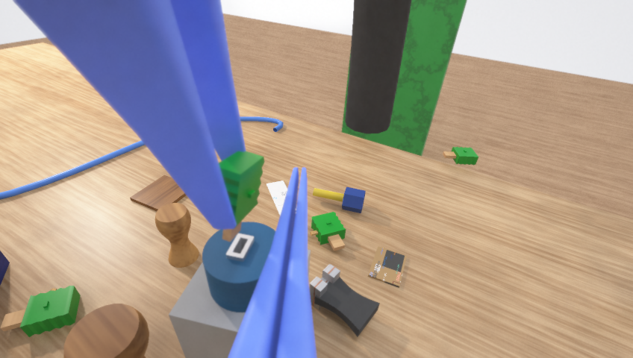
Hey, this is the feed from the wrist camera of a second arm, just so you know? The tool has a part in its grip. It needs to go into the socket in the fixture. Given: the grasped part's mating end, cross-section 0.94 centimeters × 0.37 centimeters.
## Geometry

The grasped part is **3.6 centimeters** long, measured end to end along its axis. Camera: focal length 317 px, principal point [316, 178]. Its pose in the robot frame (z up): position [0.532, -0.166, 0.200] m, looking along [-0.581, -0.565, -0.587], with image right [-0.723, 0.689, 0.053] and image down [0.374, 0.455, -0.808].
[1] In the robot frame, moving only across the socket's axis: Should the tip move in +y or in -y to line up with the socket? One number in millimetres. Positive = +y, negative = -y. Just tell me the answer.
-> -5
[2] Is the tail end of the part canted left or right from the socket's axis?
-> Right
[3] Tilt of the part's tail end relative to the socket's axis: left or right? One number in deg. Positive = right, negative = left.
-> 12
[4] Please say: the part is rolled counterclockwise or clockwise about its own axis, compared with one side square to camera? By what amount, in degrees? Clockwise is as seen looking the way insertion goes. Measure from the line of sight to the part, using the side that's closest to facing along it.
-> Clockwise, 25°
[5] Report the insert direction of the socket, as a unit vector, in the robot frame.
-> [0.00, 0.00, -1.00]
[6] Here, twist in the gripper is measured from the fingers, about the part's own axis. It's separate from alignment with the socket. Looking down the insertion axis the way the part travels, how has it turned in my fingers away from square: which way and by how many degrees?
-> Clockwise, 17 degrees
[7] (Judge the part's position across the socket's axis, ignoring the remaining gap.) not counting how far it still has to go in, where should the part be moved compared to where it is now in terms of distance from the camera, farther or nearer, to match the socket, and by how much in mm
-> farther, 7 mm
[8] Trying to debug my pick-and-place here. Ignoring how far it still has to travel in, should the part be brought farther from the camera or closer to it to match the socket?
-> Farther
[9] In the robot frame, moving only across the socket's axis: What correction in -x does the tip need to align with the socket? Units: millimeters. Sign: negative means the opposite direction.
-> 6
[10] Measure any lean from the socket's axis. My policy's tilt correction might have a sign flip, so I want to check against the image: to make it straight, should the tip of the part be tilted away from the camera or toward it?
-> The tip should be tilted away from the camera.
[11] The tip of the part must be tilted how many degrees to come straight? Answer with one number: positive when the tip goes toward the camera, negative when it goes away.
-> -7°
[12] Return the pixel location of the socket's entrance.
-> [240, 245]
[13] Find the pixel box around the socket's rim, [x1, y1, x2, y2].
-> [232, 237, 248, 253]
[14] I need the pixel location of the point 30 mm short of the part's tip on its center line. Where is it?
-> [238, 174]
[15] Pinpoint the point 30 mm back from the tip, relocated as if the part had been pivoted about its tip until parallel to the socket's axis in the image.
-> [223, 180]
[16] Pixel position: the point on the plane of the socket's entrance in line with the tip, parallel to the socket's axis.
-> [234, 257]
